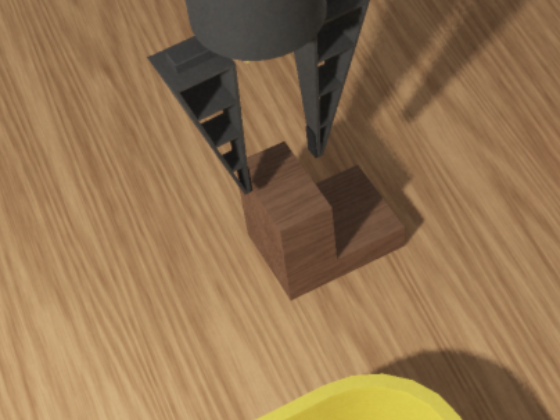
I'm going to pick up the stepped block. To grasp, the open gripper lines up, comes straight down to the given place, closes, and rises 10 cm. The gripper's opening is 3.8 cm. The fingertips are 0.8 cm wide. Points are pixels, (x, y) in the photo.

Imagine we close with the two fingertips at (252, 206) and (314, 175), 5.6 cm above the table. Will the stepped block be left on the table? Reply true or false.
false
